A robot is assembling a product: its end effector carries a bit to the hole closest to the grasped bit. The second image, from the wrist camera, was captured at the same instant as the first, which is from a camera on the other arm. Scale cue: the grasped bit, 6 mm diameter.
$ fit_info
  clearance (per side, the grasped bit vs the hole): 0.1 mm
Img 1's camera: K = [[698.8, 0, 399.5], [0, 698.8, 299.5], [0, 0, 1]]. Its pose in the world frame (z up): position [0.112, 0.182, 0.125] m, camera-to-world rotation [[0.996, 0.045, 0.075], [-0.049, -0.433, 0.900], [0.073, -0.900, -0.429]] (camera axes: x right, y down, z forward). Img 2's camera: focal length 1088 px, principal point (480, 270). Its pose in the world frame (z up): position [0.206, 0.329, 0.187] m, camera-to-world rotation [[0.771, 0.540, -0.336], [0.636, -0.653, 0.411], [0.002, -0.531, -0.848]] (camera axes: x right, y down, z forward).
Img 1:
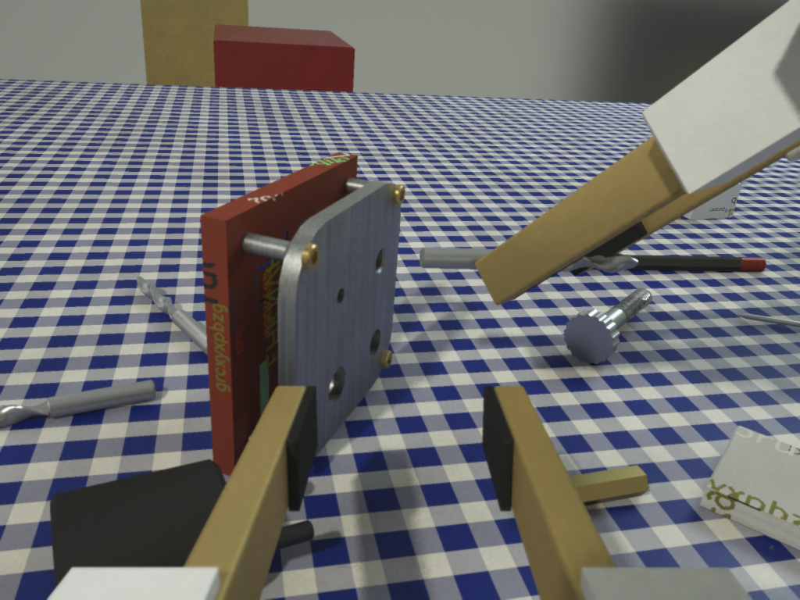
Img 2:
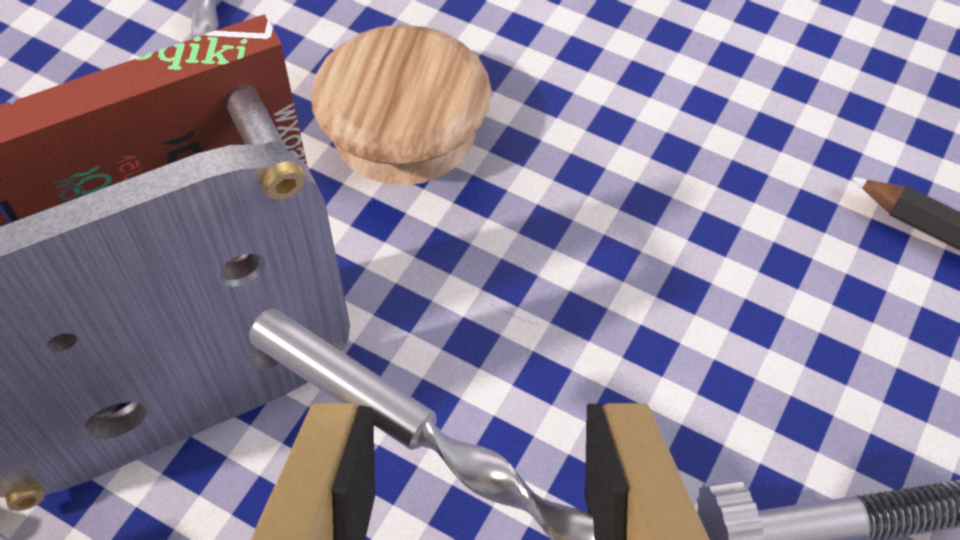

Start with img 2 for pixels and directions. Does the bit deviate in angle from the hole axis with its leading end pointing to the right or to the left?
left
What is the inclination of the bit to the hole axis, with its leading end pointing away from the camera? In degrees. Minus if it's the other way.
-2
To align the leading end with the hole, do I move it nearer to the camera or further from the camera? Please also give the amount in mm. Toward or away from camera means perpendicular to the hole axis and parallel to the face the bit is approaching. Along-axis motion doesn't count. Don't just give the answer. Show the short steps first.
Img 2: leading end at (260, 324), hole at (241, 270)
Img 1: leading end at (421, 257), hole at (380, 260)
Let g be the gap along the axis, d the offset away from img 2's camera, and s the offset to the right in img 2
s ≈ -0.7 mm
In img 2 it looks 8.2 mm out along the axis: 0.83 g + 0.56 d = 8.2
In img 1 it looks -3.4 mm across the axis (down is positive): 0.89 d - 0.45 s = -3.4
Solving: g = 12.7 mm, d = -4.2 mm
Answer: 4.2 mm further
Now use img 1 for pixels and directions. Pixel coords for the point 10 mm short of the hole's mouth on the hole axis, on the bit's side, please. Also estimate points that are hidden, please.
(412, 267)
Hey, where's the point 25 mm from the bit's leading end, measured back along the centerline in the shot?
(504, 259)
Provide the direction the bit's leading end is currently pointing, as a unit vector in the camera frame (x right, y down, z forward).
[-0.99, -0.02, -0.16]
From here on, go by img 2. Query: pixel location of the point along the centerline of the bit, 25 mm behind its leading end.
(400, 416)
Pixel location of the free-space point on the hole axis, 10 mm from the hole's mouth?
(264, 321)
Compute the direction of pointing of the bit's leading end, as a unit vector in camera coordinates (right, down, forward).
[-0.82, -0.49, 0.29]
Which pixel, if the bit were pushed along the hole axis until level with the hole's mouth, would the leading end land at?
(230, 258)
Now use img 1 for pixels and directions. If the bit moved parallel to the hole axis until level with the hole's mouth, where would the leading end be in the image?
(380, 249)
